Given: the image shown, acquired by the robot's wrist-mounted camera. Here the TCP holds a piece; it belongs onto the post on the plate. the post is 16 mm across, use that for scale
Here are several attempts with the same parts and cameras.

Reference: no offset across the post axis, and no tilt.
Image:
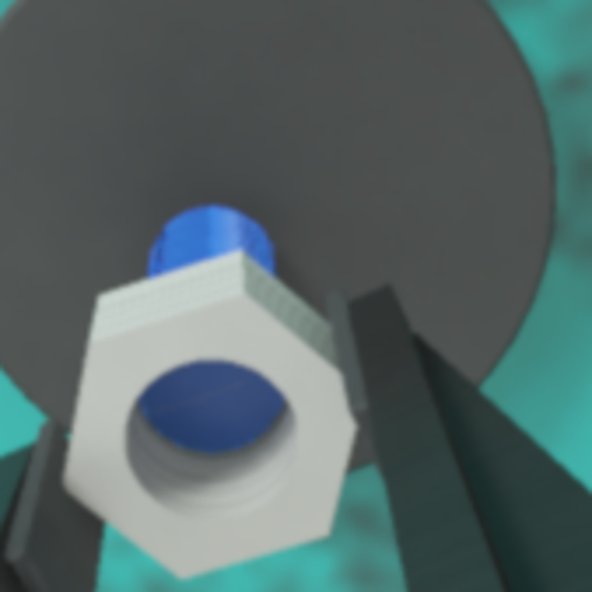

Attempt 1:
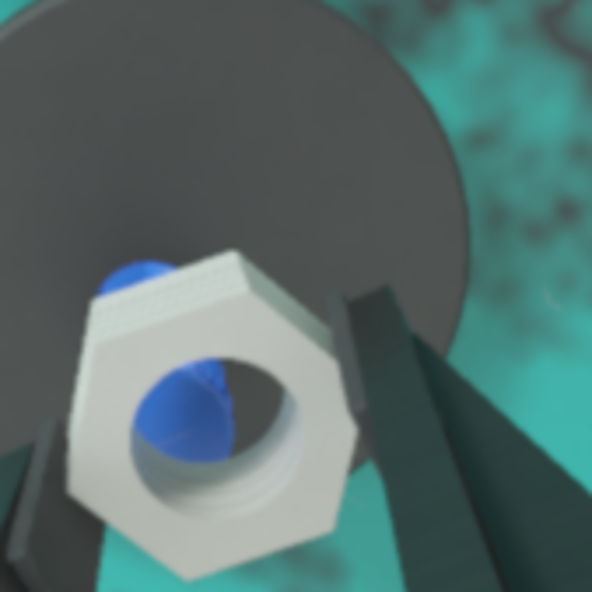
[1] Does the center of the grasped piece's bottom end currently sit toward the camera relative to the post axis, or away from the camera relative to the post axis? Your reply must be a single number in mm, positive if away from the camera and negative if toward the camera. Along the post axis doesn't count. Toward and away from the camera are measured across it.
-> -7.6

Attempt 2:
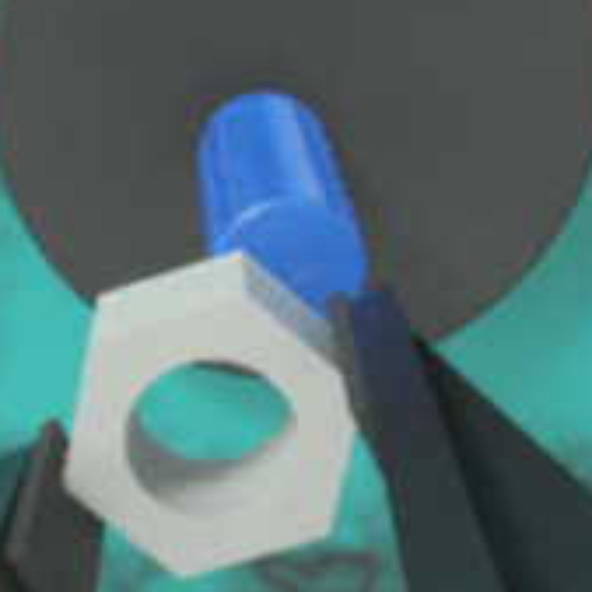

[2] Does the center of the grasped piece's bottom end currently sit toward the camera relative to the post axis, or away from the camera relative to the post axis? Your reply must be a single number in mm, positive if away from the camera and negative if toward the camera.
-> 9.9
